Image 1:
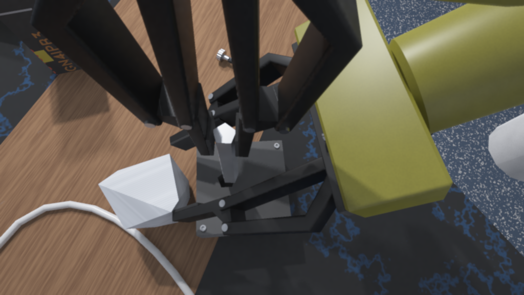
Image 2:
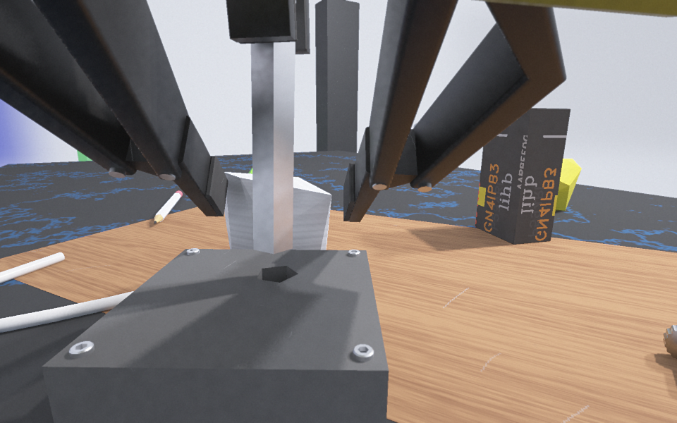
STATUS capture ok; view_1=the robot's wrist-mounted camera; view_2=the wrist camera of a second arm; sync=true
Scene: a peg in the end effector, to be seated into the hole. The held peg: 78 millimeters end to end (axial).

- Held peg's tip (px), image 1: [230, 176]
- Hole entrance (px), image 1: [226, 179]
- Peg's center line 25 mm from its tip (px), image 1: [228, 165]
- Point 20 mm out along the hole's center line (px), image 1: [225, 173]
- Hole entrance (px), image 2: [276, 273]
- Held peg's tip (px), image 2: [273, 247]
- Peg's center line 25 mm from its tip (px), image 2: [273, 176]
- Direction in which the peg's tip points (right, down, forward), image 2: [-0.04, 0.97, 0.23]
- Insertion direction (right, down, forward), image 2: [-0.01, 0.97, 0.24]
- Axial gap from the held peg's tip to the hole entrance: 11.7 mm
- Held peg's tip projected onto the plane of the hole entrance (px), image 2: [274, 278]
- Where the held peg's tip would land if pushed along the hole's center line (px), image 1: [230, 179]
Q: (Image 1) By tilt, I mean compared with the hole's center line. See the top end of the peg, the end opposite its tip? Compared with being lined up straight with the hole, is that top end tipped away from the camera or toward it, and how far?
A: Away from the camera, 2 degrees.
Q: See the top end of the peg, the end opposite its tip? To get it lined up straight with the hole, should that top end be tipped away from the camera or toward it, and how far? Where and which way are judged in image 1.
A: Toward the camera, 2 degrees.
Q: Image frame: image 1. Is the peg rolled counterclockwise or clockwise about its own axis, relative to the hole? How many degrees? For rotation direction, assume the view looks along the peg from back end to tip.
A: 6 degrees clockwise
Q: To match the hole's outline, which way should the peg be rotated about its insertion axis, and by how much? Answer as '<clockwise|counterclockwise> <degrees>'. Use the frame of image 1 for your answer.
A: counterclockwise 6
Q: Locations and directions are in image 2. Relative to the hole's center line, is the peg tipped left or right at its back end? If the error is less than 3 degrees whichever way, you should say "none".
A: none
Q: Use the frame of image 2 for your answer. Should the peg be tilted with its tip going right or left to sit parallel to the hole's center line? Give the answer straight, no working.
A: Right
